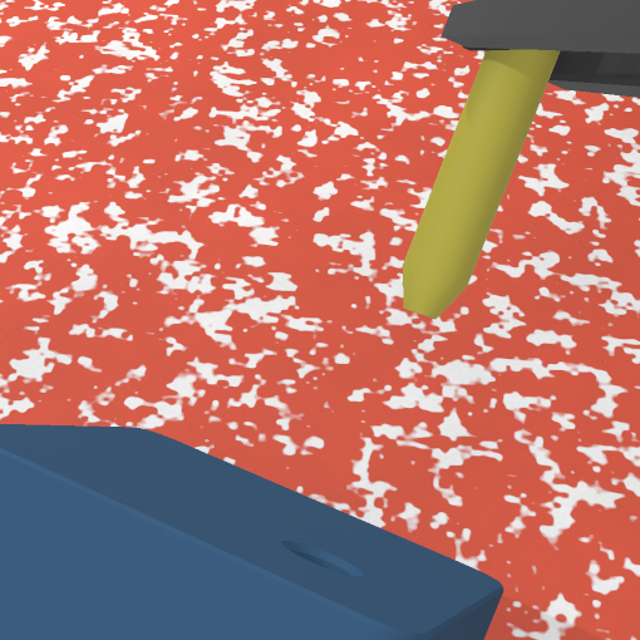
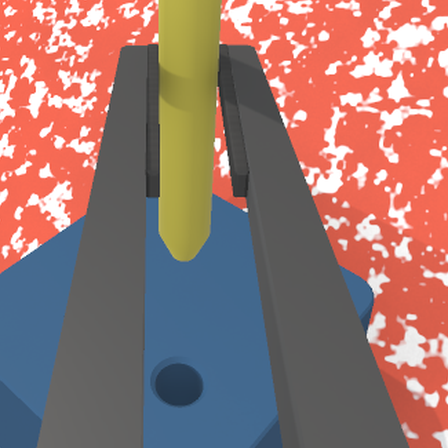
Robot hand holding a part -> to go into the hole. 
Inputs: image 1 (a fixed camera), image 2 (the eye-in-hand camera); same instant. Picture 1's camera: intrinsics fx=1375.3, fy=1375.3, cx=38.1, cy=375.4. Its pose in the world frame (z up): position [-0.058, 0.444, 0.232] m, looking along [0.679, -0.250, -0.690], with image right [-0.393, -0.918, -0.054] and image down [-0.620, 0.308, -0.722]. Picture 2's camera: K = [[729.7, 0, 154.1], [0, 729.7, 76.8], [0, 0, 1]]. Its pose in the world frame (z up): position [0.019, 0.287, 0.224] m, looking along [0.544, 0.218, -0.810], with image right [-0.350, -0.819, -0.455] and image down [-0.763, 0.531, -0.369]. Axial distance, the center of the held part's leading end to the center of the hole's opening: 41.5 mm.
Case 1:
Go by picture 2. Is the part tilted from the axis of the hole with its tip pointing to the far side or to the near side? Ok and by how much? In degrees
0 deg
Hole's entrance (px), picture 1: (322, 558)
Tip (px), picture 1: (419, 313)
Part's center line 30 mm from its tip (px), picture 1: (492, 129)
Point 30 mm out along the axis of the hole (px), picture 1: (391, 382)
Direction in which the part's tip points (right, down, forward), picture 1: [-0.33, 0.93, 0.12]
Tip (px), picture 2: (183, 252)
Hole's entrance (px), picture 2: (179, 381)
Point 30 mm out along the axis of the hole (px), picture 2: (181, 291)
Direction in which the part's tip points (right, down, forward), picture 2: [0.00, 0.85, 0.53]
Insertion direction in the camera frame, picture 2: [0.00, 0.85, 0.53]
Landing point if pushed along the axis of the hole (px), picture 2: (180, 380)
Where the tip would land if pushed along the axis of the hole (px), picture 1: (323, 558)
